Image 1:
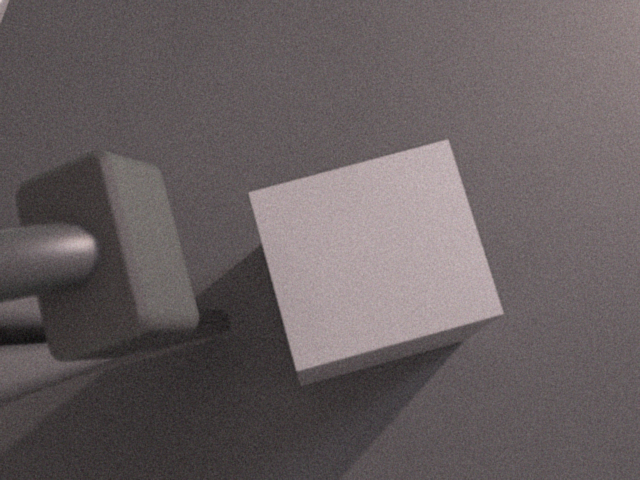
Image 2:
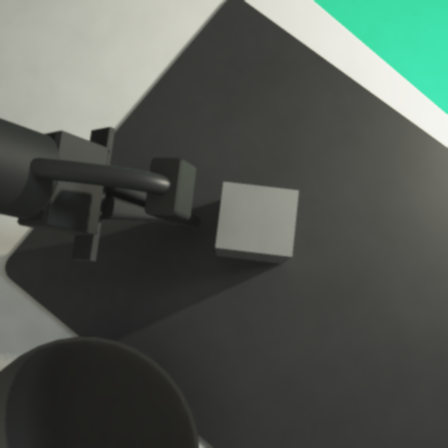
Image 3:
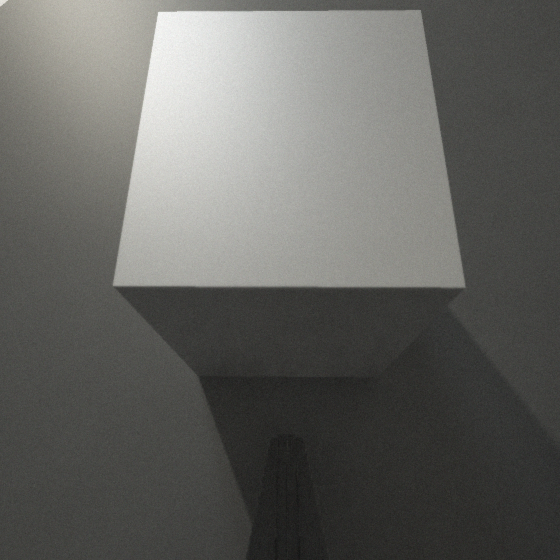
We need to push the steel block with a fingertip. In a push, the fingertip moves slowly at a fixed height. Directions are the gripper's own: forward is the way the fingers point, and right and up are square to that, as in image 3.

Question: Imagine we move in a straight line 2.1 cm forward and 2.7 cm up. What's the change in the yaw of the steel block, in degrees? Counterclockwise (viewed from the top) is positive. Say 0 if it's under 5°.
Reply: 0
